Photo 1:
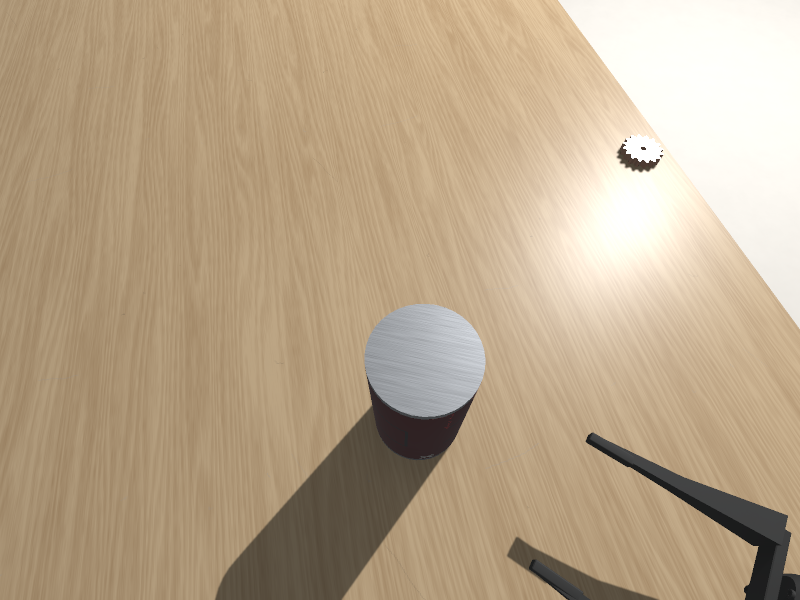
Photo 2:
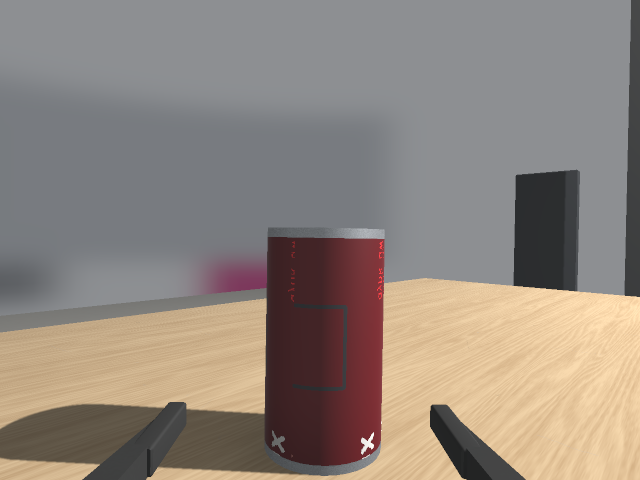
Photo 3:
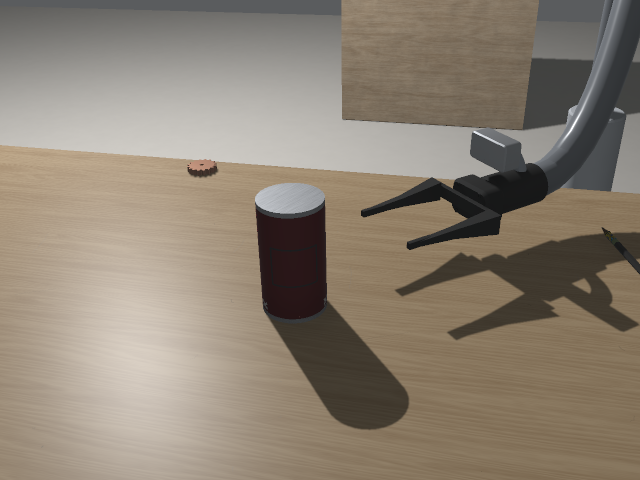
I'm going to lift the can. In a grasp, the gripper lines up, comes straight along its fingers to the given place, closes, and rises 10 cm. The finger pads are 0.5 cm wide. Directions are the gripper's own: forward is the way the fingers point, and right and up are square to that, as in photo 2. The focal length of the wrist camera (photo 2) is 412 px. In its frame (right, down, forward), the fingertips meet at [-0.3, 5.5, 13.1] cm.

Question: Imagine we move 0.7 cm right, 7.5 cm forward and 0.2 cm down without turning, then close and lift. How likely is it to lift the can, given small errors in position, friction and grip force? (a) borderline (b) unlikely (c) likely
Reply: b

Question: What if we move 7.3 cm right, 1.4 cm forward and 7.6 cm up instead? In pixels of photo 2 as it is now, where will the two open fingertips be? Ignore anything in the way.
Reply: [411, 182] and [627, 186]

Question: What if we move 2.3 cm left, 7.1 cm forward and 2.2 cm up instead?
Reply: [183, 304] and [341, 307]
